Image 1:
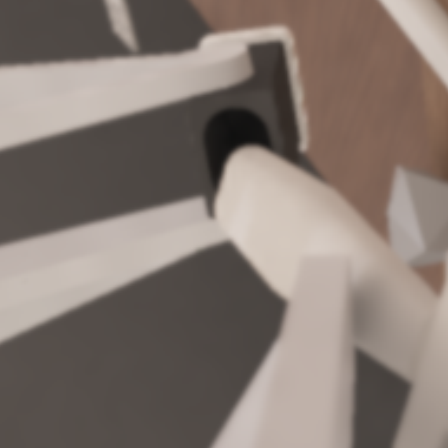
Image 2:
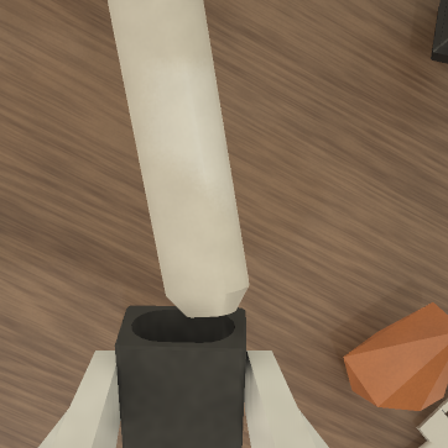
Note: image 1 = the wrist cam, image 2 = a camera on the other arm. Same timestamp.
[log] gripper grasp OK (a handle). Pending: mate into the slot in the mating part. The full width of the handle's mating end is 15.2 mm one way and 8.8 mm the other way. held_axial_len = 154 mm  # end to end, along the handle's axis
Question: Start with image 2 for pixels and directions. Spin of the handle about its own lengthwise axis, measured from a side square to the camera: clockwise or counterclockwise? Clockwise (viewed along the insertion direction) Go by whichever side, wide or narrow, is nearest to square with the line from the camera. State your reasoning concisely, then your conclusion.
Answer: Across its leading end, its midline runs from x=189, y=313 to x=233, y=311
Square to the camera, that would run from x=185, y=317 to x=237, y=308
So it's rolled about 33° clockwise
So: clockwise
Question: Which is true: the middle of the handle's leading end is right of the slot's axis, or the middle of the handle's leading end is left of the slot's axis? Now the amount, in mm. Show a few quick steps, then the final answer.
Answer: Leading end at x=211, y=312, slot at x=183, y=325
Gap along the axis ≈ 2.7 mm
Pushed straight in, it lands at x=210, y=326
Its miss has a component of 27.9 px right
Scale that way ≈ 5.77 px/mm
Offset = 27.9 / 5.77 = 4.8 mm
So: right, 4.8 mm
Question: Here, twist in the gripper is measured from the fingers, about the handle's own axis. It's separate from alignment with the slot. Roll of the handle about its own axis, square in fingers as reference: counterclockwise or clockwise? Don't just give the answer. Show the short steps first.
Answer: Across its leading end, its midline runs from x=189, y=313 to x=233, y=311
Square in the fingers, that would run from x=185, y=316 to x=236, y=309
So it's rolled about 20° clockwise
So: clockwise
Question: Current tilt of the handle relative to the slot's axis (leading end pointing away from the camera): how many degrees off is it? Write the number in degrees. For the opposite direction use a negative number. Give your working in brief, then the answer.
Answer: If it were straight, the handle would be seen about 62° from end-on
It's seen about 78° from end-on
Its tail end leans 78 - 62 = 16° farther from the camera, so its leading end points closer to the camera
So: -16
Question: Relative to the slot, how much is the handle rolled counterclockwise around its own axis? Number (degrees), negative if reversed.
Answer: -27
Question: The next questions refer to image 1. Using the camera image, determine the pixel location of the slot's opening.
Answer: x=240, y=156
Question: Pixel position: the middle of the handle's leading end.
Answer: x=243, y=188
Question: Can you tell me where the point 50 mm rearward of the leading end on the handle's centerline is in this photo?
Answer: x=296, y=232
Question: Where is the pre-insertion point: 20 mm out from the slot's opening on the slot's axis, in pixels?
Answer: x=229, y=198
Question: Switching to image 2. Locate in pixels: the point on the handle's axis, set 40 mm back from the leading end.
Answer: x=166, y=64
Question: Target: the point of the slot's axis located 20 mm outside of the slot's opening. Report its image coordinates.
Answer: x=181, y=214
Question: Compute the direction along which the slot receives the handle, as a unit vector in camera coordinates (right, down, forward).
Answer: [0.01, 0.85, 0.52]
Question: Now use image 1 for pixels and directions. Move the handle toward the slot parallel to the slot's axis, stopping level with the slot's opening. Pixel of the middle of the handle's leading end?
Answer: x=244, y=183
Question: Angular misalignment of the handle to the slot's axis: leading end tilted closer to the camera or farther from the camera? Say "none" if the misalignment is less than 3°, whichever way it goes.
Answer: farther
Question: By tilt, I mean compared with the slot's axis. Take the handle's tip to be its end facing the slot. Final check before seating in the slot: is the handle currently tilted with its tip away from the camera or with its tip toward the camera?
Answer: It is tilted with its tip 16° away from the camera.
